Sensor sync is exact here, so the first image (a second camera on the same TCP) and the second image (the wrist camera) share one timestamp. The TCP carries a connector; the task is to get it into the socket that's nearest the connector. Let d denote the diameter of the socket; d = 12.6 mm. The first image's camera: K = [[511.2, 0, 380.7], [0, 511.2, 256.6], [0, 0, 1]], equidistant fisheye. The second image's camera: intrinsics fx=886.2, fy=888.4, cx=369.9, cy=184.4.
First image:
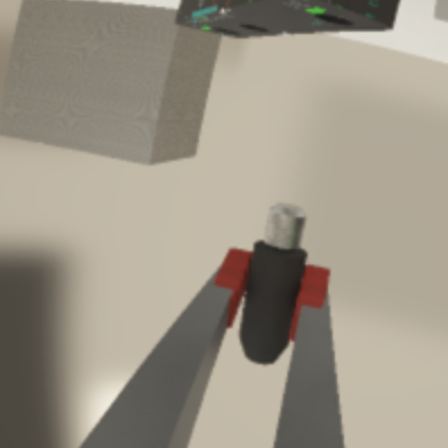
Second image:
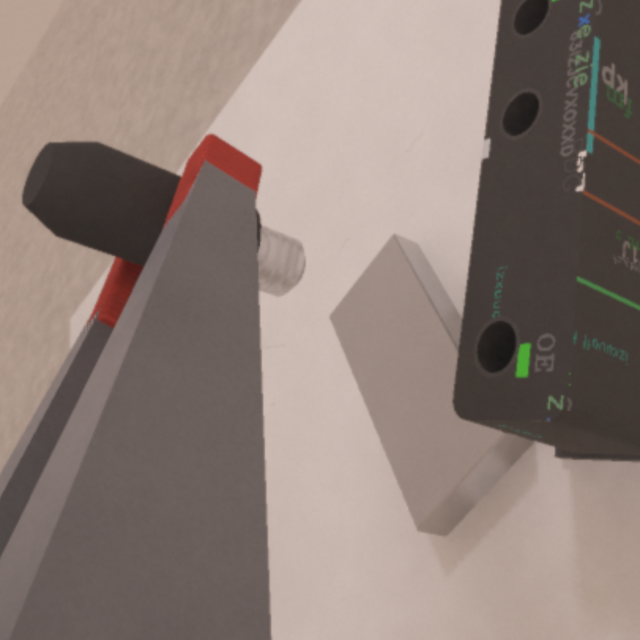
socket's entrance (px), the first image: (334, 19)
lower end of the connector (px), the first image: (289, 206)
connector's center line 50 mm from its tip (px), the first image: (262, 347)
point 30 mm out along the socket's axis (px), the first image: (310, 112)
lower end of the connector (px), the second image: (293, 270)
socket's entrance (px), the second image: (496, 346)
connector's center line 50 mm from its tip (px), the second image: (57, 181)
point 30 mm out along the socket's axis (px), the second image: (403, 311)
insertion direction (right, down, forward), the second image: [0.76, 0.35, 0.55]
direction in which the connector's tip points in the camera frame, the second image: [0.76, 0.36, 0.55]
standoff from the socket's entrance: 60.3 mm
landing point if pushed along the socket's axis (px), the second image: (496, 346)
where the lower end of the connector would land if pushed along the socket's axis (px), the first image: (334, 19)
